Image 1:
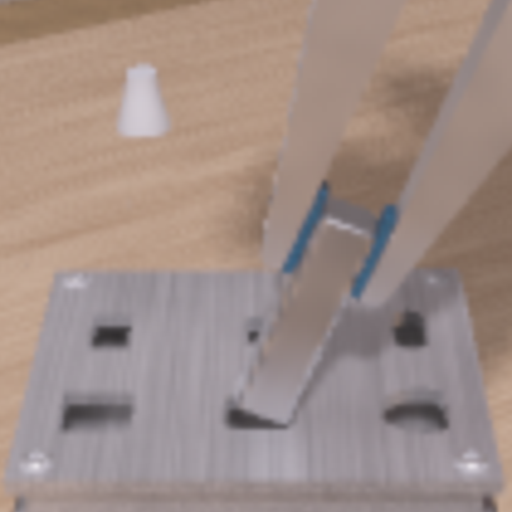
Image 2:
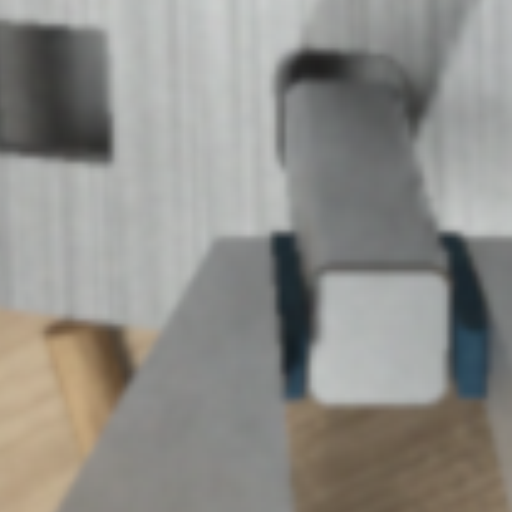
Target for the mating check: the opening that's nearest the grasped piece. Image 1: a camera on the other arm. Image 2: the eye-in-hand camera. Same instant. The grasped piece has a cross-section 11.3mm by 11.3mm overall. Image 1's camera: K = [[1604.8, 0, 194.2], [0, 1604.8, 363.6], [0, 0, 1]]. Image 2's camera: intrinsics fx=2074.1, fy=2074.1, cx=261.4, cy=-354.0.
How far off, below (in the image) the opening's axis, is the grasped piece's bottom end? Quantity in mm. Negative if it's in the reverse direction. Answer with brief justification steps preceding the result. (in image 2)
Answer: Leading end at (343,136), opening at (342,120)
Gap along the axis ≈ 2.1 mm
Pushed straight in, it lands at (350,128)
Its miss has a component of 7.3 px down in the image
Scale that way ≈ 9.81 px/mm
Offset = 7.3 / 9.81 = 0.7 mm
Answer: 0.7

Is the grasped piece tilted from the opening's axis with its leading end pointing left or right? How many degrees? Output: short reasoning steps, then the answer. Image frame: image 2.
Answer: Leading end at (343,136)
30 mm back along its center line: (365,261)
If it were straight, that would be at (230,256)
The difference has a component of 127.7 px right
At about 11.45 px/mm, that's 127.7 / 11.45 = 11.2 mm
Its back end leans asin(11.2 / 30) = 22° that way, so its leading end points left
Answer: Left, 22°
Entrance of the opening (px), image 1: (258,410)
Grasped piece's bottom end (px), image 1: (262,403)
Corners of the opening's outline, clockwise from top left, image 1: (226,393), (290,393), (291,428), (225,428)
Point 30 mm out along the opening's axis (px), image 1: (257,276)
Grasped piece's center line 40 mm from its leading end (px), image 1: (341,233)
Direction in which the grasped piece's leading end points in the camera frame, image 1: [-0.35, 0.80, 0.49]
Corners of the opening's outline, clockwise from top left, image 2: (278,51), (404,61), (407,190), (282,177)
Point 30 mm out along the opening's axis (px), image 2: (231,237)
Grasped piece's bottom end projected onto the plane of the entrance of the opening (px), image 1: (262,412)
